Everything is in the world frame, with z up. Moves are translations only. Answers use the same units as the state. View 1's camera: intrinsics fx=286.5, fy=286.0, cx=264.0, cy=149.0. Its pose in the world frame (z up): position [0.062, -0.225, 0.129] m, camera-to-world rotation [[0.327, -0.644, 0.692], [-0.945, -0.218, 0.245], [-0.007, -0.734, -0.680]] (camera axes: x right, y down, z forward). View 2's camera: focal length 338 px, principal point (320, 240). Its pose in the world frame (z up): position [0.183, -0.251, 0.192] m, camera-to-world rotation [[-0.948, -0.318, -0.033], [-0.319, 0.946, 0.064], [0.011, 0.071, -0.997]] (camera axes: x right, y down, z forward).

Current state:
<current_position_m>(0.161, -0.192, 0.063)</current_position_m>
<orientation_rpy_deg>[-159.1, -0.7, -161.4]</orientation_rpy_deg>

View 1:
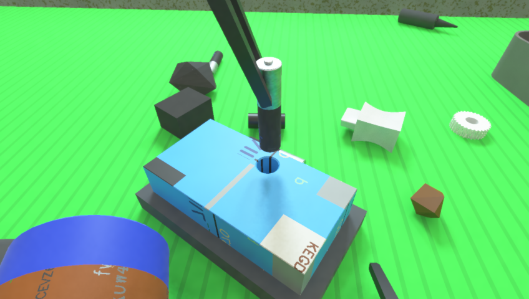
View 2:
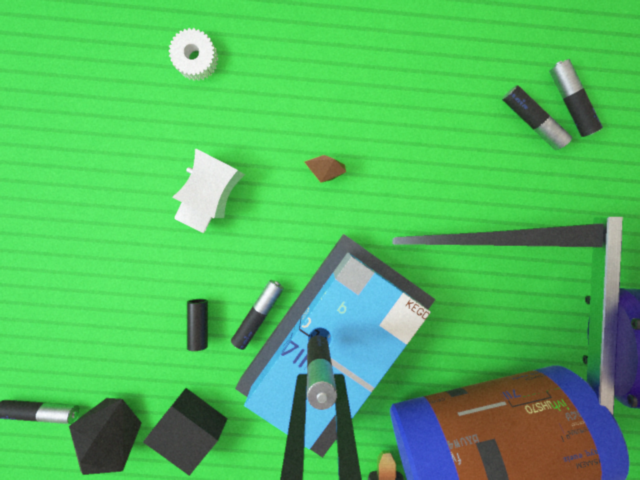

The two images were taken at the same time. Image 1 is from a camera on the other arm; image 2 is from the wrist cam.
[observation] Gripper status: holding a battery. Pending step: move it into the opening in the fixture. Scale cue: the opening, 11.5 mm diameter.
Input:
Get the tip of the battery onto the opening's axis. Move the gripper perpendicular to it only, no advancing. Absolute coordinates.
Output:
(0.159, -0.191, 0.063)
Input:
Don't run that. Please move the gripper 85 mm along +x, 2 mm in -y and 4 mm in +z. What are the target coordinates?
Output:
(0.246, -0.194, 0.067)
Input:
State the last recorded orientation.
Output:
[-159.1, -0.7, -161.4]
